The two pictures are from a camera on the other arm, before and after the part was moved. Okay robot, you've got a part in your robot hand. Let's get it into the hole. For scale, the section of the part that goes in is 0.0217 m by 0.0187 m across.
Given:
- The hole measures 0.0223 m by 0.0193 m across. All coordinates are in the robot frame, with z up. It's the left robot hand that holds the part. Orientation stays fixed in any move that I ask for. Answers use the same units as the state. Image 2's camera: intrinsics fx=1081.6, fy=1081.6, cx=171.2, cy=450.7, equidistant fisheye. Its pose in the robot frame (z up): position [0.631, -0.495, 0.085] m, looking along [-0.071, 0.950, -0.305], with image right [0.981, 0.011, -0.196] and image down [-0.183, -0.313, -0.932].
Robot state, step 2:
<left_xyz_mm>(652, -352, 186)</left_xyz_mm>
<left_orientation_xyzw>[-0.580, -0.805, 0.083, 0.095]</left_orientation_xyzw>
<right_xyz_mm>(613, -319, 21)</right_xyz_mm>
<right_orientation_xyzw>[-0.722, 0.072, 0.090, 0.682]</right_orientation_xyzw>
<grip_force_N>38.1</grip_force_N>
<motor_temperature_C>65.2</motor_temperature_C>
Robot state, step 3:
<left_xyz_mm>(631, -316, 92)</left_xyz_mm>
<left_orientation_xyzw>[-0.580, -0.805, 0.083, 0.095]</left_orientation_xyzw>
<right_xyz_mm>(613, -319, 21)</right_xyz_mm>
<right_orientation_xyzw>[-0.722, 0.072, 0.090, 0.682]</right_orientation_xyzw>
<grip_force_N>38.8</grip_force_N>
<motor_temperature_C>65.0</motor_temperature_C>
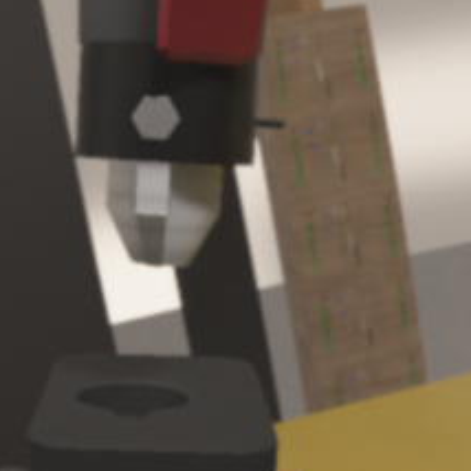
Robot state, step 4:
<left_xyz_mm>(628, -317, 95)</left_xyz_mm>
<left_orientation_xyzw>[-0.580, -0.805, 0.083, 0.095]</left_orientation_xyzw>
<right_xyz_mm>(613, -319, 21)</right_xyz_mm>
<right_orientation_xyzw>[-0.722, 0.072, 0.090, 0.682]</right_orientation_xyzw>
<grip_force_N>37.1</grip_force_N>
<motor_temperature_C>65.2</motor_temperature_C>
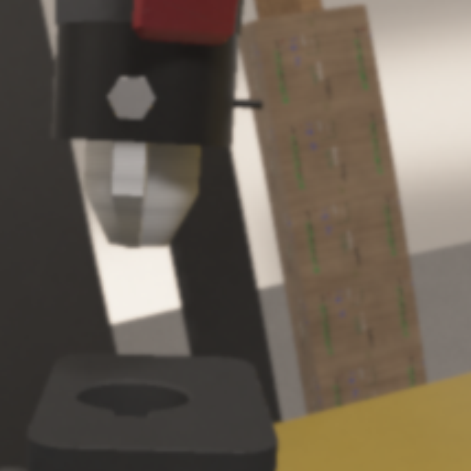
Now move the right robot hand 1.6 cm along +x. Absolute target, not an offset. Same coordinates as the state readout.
(629, -319, 21)
